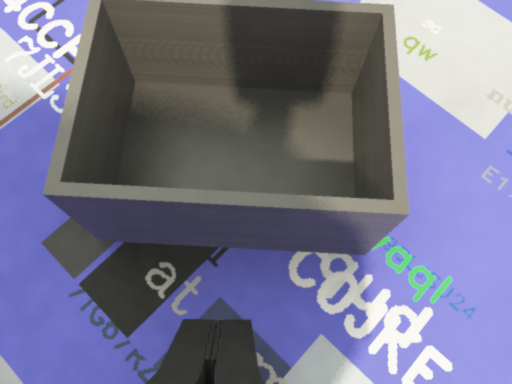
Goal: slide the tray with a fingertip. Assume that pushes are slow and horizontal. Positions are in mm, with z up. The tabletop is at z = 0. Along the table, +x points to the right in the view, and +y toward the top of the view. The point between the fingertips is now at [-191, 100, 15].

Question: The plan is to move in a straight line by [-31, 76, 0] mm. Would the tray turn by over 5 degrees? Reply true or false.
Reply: true

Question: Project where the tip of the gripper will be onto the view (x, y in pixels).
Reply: [140, 137]

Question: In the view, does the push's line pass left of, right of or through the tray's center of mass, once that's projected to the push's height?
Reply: Left of it

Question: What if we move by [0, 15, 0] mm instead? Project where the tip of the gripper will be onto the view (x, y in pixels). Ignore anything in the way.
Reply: [218, 299]

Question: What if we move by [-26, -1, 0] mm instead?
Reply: [136, 353]

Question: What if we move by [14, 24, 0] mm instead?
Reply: [261, 272]

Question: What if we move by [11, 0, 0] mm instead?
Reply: [250, 349]
